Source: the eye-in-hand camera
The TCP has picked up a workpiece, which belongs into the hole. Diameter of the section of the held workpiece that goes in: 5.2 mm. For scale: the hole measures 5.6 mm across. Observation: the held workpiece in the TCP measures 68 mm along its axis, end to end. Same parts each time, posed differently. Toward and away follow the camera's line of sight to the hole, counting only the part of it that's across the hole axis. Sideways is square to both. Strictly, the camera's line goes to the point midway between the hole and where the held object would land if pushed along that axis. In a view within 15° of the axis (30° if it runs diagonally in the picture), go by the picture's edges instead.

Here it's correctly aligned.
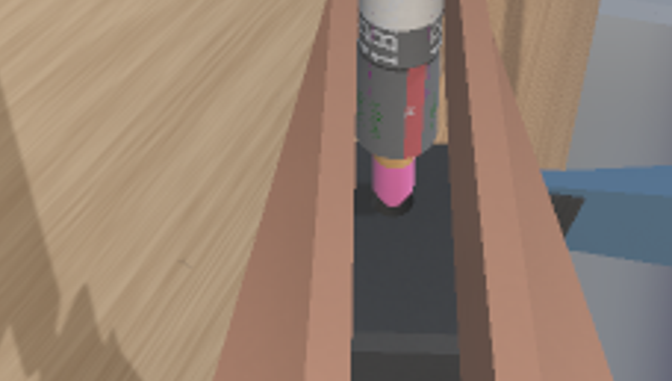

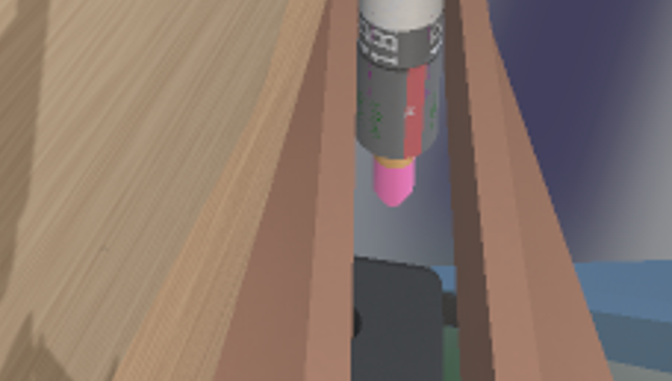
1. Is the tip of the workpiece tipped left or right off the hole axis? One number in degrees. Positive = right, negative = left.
+15
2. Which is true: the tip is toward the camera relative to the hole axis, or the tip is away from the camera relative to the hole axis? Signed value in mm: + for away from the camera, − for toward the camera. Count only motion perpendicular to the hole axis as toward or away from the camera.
+2.9
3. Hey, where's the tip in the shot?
(392, 198)
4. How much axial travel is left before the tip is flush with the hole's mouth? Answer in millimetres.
28.7 mm

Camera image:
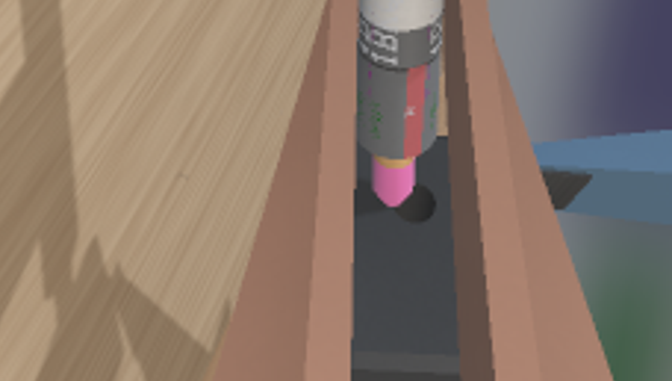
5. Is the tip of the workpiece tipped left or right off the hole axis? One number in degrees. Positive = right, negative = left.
+6
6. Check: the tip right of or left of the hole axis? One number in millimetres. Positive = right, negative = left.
-2.8
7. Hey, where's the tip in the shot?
(392, 198)
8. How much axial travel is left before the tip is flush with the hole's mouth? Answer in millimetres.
0.9 mm

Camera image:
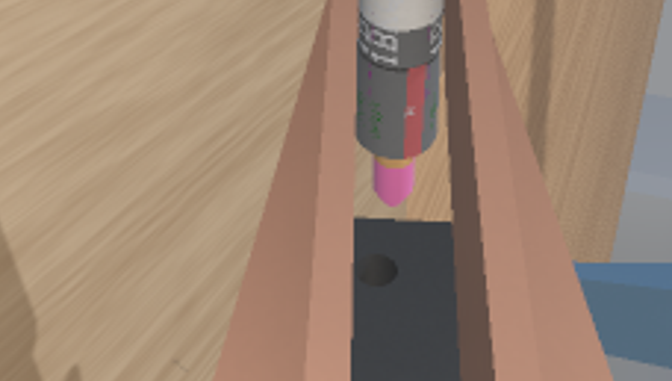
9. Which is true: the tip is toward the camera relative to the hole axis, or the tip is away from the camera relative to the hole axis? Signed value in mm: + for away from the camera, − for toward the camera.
+1.0
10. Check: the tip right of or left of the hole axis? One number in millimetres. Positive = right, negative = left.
+1.7
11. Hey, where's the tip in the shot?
(392, 198)
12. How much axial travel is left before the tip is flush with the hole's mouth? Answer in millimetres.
11.2 mm

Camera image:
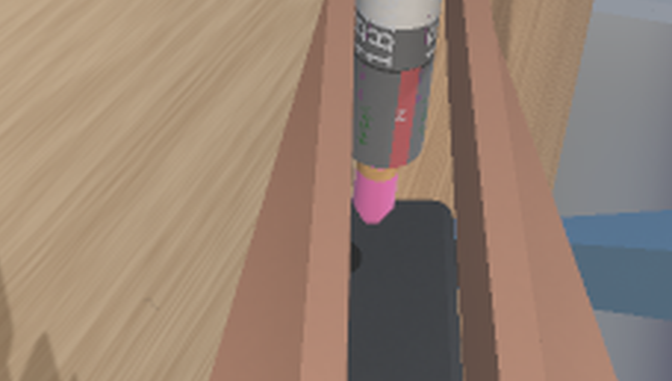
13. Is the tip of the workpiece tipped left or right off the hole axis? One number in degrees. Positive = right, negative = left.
-4
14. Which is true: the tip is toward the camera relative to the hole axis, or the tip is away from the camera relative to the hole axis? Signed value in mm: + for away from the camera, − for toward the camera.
-0.7
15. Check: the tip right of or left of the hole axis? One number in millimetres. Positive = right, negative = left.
+3.8
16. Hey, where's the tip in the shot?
(371, 215)
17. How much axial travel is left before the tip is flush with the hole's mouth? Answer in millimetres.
9.0 mm

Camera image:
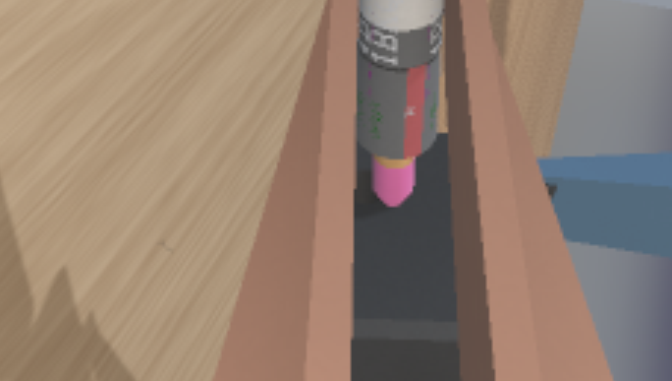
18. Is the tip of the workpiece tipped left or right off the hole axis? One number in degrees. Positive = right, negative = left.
+1
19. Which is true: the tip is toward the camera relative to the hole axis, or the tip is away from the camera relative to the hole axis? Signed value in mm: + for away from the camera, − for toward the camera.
-2.0
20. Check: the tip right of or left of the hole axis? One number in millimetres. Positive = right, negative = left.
+3.4
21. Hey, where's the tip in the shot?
(392, 198)
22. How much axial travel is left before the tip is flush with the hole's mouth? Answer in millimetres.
0.6 mm

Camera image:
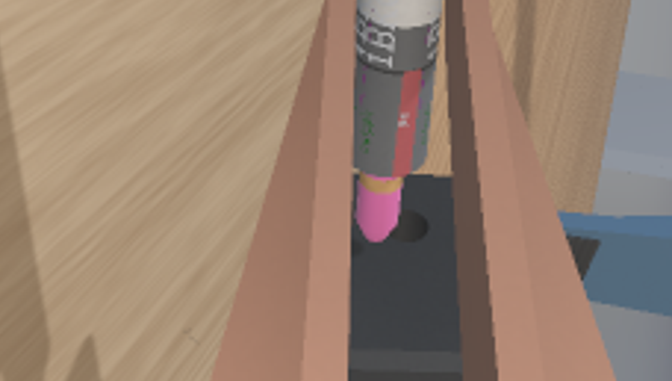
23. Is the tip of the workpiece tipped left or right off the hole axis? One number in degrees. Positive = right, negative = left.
-3
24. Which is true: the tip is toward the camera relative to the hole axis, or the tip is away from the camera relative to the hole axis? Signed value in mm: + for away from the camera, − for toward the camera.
-4.0
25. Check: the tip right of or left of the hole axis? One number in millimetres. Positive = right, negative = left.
-3.9
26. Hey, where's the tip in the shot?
(374, 234)
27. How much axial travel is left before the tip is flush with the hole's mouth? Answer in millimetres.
2.3 mm

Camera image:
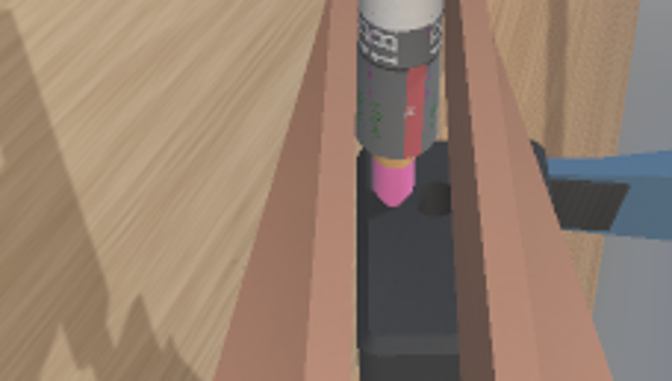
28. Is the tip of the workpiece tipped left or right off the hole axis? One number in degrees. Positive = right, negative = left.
-4
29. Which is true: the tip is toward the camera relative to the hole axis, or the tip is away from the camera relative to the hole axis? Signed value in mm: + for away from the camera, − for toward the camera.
-0.4
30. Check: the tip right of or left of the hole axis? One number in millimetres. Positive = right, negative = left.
-5.5
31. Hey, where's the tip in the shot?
(392, 198)
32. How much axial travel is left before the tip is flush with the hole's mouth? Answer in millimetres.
0.9 mm
